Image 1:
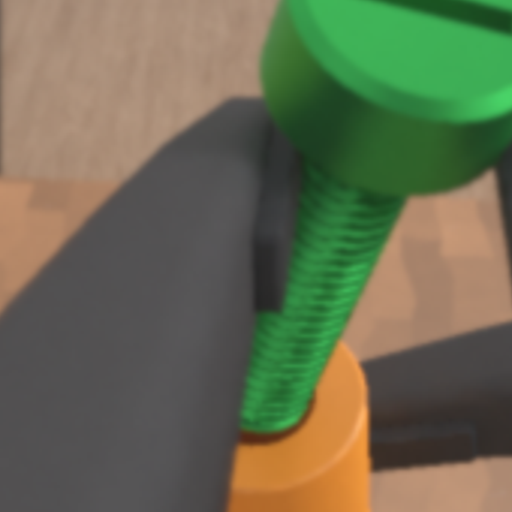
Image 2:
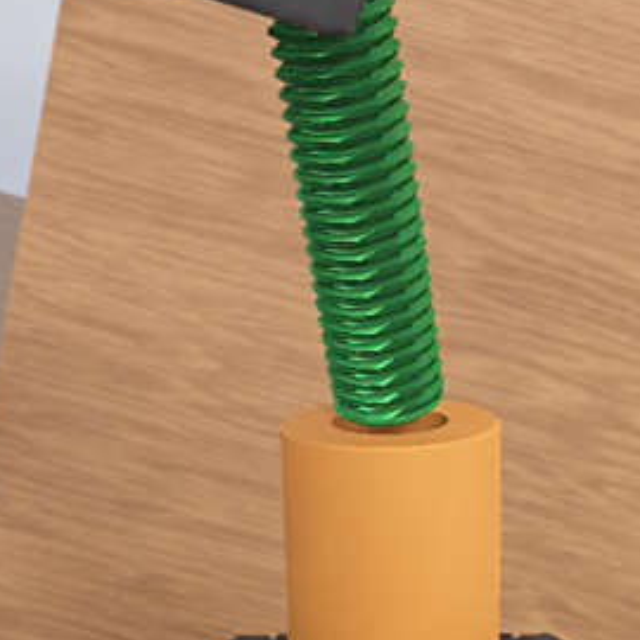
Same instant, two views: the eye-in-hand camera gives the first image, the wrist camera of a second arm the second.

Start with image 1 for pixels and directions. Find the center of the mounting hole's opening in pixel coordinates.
(258, 397)
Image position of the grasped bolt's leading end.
(256, 384)
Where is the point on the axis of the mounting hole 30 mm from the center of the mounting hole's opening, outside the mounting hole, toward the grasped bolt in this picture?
(240, 205)
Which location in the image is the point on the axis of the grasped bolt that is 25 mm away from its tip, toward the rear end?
(315, 251)
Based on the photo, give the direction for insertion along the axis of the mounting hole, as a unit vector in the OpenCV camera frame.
[0.03, 0.76, 0.64]
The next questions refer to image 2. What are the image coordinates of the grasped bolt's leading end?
(389, 400)
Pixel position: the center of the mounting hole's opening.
(389, 420)
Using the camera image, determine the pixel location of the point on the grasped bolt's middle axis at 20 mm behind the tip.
(362, 220)
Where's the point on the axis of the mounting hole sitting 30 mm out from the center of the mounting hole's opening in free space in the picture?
(384, 124)
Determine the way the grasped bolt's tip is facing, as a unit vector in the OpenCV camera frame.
[0.15, 0.83, 0.53]
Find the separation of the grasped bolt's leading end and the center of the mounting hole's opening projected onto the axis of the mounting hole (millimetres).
2.2
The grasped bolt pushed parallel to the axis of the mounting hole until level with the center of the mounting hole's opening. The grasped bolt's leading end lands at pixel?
(390, 420)
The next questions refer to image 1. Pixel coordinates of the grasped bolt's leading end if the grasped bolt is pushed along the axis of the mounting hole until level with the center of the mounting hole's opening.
(258, 396)
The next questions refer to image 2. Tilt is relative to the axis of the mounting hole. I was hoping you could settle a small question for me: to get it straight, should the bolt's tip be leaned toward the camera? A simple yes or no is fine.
Yes
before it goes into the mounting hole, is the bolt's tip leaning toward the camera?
no
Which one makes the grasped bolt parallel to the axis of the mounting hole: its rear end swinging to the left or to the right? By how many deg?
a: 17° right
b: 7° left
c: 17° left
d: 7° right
d
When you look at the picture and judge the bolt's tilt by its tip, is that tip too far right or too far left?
The tip is too far right.
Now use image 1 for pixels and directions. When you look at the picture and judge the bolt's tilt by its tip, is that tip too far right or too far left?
The tip is too far left.
